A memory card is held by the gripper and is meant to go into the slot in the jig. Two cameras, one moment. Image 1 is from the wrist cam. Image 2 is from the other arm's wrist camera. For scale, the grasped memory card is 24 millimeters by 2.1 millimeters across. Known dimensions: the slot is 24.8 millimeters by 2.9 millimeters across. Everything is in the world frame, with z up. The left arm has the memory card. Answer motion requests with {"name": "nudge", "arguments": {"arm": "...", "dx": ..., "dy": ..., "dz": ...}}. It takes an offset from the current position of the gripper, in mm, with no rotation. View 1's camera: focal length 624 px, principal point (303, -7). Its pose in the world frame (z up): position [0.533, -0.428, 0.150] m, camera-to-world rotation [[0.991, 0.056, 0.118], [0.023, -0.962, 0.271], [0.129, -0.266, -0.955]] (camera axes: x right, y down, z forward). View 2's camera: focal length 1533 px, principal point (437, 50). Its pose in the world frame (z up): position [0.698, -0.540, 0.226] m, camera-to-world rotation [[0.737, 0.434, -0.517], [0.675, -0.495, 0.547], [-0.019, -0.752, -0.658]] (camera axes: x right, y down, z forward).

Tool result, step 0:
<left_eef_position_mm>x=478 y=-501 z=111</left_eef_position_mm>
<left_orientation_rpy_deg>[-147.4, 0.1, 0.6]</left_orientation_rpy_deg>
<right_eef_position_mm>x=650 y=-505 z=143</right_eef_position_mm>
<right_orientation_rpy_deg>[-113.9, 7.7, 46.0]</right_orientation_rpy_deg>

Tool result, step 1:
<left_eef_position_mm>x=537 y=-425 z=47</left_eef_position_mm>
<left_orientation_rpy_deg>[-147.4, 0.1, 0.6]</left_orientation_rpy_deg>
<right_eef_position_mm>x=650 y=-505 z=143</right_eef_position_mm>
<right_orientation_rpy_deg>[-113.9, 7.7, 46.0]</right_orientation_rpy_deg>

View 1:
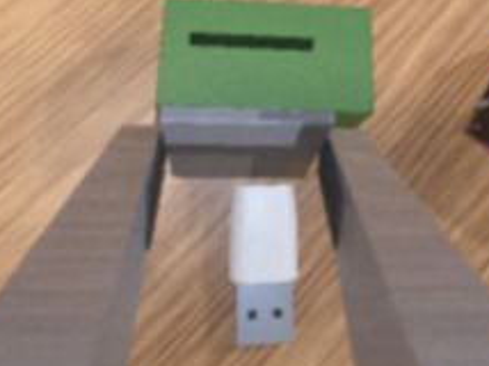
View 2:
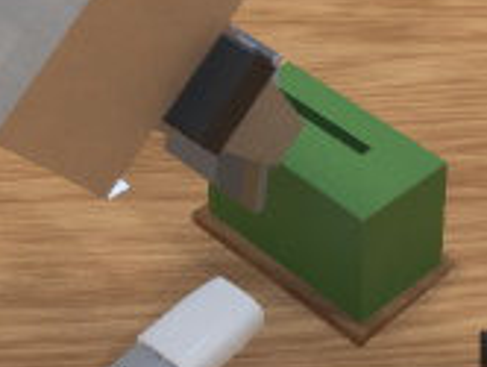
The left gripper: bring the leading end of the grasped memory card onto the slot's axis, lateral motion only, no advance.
{"name": "nudge", "arguments": {"arm": "left", "dx": 1, "dy": 25, "dz": -2}}
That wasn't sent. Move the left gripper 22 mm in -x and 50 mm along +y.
{"name": "nudge", "arguments": {"arm": "left", "dx": -22, "dy": 50, "dz": 0}}
